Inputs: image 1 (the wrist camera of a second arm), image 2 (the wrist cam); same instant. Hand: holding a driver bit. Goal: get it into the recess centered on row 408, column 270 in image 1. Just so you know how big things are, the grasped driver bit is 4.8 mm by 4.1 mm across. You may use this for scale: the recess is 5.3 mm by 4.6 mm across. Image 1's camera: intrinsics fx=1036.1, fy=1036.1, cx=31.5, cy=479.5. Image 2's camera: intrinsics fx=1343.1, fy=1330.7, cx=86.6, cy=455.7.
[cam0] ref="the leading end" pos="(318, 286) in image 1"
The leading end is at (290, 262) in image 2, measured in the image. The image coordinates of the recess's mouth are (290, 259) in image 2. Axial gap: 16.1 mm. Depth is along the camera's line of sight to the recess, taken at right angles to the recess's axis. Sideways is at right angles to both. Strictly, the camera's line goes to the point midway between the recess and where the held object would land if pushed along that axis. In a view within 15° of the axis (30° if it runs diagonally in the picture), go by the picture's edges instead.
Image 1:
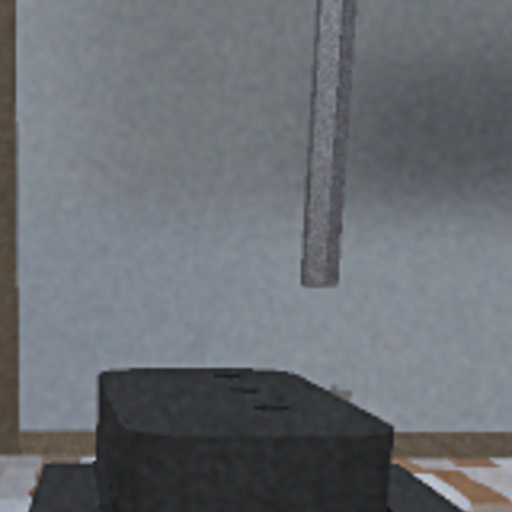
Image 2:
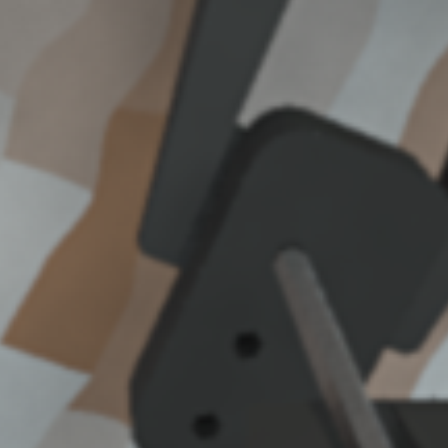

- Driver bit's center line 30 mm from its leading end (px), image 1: (334, 30)
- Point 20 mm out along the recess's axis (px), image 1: (279, 254)
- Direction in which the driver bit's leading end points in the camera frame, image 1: [0.00, 0.97, 0.23]
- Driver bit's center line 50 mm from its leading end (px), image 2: (353, 415)
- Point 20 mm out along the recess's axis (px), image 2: (309, 306)
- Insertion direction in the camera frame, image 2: [0.00, -0.47, 0.88]
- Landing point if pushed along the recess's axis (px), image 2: (276, 227)
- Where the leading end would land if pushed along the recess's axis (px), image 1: (310, 413)
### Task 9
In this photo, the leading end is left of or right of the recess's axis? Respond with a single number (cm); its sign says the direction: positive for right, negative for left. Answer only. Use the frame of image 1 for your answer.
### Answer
0.51
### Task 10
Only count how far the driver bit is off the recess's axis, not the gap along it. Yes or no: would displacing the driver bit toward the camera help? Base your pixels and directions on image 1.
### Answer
No
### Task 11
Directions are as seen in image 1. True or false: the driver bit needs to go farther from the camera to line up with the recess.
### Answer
True
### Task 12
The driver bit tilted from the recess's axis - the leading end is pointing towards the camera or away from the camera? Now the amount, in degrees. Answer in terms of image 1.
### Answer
0°
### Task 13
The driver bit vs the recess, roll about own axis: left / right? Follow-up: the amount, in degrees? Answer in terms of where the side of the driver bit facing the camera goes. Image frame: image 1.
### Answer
Hard to tell from this view: somewhere between 13° left and 18° right. A closer look or another angle would help.
